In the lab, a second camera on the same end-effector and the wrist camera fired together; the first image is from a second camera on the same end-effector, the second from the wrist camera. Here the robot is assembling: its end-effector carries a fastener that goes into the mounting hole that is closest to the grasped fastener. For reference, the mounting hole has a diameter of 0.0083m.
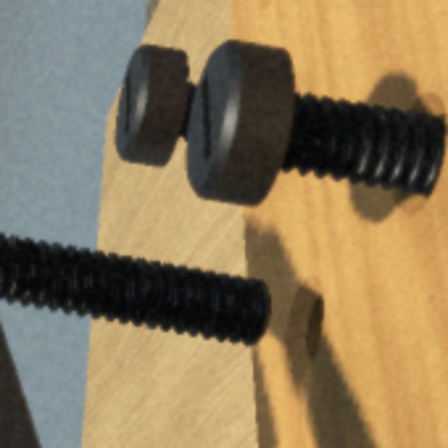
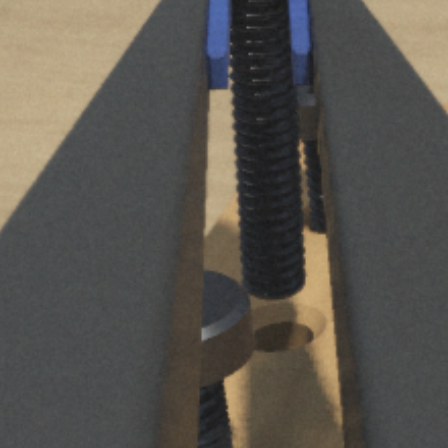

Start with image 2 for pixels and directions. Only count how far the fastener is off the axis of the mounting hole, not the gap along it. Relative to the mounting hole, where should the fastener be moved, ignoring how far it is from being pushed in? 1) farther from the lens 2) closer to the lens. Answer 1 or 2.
2

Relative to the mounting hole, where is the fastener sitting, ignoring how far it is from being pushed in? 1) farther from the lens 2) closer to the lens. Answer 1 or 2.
1

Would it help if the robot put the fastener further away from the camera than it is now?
No

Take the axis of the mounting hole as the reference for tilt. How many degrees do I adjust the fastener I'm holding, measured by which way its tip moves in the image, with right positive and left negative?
4°

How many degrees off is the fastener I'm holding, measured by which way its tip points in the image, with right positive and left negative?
-4°

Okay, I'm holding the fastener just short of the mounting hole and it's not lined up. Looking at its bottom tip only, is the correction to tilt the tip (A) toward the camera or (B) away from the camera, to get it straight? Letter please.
A

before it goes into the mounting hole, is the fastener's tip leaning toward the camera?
no
